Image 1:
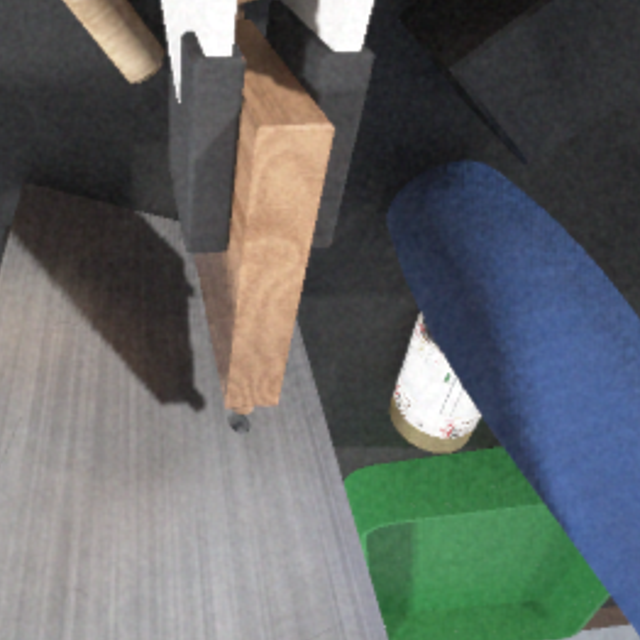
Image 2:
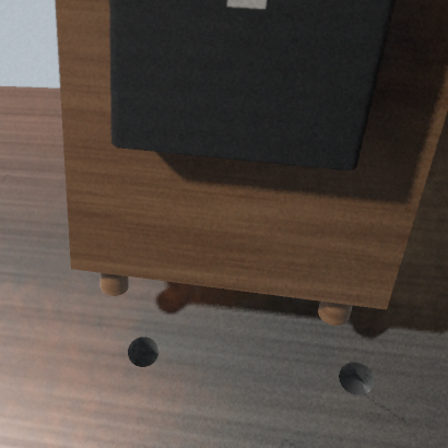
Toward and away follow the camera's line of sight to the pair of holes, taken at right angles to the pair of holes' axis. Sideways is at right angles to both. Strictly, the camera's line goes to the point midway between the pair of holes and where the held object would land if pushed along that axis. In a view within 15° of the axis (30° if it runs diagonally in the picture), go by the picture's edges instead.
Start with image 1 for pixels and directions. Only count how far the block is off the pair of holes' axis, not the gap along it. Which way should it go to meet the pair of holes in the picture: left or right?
Right

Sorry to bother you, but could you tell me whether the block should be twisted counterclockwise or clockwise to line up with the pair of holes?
Clockwise

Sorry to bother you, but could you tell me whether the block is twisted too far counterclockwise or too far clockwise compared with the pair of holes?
Counterclockwise

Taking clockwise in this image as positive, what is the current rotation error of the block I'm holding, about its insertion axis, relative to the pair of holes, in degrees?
-2°

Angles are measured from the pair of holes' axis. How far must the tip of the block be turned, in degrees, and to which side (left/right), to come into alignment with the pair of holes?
19 degrees, left

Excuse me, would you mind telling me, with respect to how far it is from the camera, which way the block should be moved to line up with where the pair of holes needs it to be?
Farther from the camera
